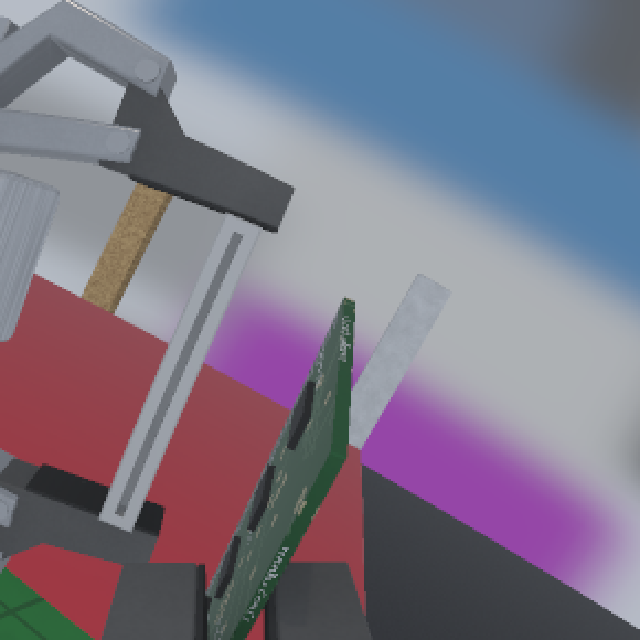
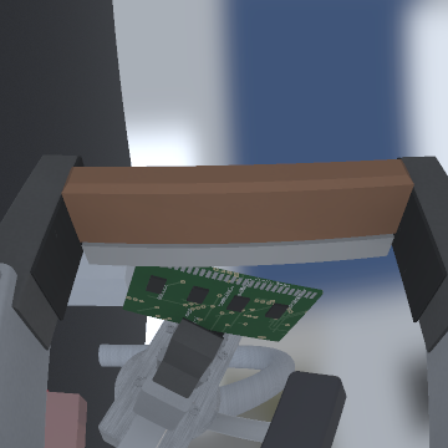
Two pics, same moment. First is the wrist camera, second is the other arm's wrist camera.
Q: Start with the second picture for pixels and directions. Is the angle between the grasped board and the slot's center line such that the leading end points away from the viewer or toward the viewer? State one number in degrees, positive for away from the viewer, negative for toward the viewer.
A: 2
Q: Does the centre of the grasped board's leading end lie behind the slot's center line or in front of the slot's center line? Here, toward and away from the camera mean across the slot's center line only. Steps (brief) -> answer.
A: Leading end at (236, 274), slot at (238, 253)
Gap along the axis ≈ 34.3 mm
Pushed straight in, it lands at (236, 196)
Its miss has a component of 56.7 px away from the viewer
Scale that way ≈ 3.15 px/mm
Offset = 56.7 / 3.15 = 18.0 mm
=> Behind
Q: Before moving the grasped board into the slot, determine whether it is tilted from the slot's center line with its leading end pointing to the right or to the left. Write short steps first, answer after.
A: Leading end at (236, 274)
30 mm back along its center line: (208, 319)
If it were straight, that would be at (236, 319)
The difference has a component of 28.4 px to the left
At about 2.78 px/mm, that's 28.4 / 2.78 = 10.2 mm
Its rear end leans asin(10.2 / 30) = 20° that way, so its leading end points to the right
=> Right
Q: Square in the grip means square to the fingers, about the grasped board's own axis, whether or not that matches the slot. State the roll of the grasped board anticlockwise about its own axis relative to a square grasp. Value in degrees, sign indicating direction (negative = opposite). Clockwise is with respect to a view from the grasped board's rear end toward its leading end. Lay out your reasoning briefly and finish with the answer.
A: Across its leading end, its midline runs from (143, 250) to (320, 290)
Square in the fingers, that would run from (154, 228) to (319, 314)
So it's rolled about 19° clockwise
=> -19
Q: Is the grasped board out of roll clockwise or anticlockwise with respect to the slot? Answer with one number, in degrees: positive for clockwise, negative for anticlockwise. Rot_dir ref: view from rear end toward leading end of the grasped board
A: -3
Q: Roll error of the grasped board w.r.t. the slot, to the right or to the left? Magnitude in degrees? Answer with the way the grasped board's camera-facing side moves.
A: 3 degrees left
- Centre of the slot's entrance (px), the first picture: (174, 380)
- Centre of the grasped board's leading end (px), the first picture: (268, 470)
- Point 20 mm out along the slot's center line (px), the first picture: (165, 403)
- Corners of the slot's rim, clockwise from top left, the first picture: (232, 234), (241, 238), (124, 514), (115, 510)
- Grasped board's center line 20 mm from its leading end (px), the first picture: (250, 559)
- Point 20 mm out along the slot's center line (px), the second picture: (238, 299)
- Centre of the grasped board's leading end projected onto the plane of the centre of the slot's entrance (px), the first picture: (260, 415)
